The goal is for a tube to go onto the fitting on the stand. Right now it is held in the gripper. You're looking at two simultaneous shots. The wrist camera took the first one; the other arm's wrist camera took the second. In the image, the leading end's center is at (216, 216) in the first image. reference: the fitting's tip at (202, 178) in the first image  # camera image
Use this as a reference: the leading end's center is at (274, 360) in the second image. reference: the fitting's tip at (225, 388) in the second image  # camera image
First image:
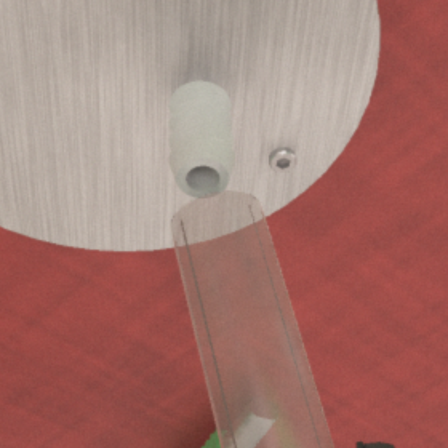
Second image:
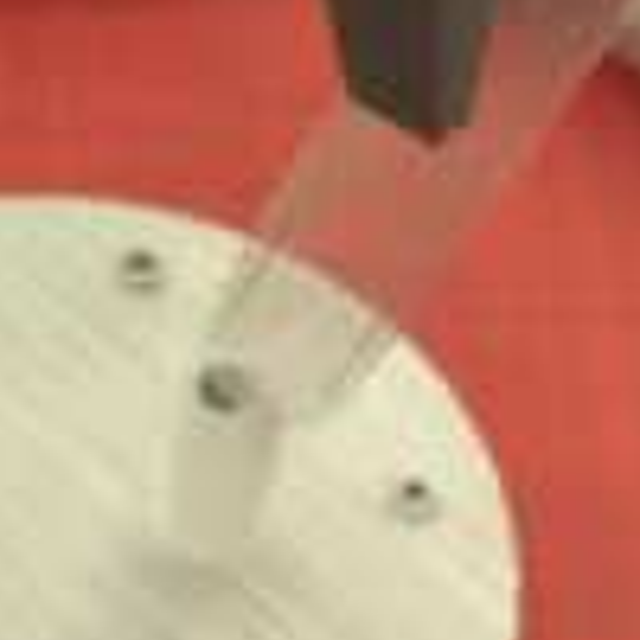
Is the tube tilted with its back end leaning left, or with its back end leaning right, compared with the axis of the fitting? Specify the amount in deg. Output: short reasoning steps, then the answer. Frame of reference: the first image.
Leading end at (216, 216)
30 mm back along its center line: (273, 430)
If it were straight, that would be at (225, 406)
The difference has a component of 48.2 px right
At about 8.93 px/mm, that's 48.2 / 8.93 = 5.4 mm
Its back end leans asin(5.4 / 30) = 10° that way, so its leading end points left
Answer: Right, 10 degrees
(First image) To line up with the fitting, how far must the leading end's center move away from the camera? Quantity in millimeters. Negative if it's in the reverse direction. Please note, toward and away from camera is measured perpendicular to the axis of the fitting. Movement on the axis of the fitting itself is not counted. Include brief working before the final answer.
The first image: leading end at (216, 216), fitting at (202, 178)
The second image: leading end at (274, 360), fitting at (225, 388)
Let g be the gap along the axis, d the offset away from the first image's camera, and s the offset to the right in the first image
s ≈ 1.5 mm
In the first image it looks 5.1 mm out along the axis: 0.65 g + 0.76 d - 0.01 s = 5.1
In the second image it looks 2.4 mm out along the axis: 0.64 g - 0.46 d + 0.62 s = 2.4
Solving: g = 4.4 mm, d = 3.0 mm
Answer: -3.0
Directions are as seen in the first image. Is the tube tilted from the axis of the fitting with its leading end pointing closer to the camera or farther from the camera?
Closer
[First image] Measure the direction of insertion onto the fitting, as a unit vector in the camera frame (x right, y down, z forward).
[-0.10, -0.68, 0.73]
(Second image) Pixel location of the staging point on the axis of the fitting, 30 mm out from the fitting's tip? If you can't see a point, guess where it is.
(258, 98)
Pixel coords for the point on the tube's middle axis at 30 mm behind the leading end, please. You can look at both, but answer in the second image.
(452, 93)
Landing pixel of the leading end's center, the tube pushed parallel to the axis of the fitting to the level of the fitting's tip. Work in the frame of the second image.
(269, 398)
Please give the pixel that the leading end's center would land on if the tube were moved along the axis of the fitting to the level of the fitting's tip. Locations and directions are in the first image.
(214, 194)
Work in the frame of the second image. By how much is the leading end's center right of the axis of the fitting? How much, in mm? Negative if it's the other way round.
3.3
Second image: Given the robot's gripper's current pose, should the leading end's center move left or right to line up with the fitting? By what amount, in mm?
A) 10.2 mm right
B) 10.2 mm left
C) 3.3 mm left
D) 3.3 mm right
C
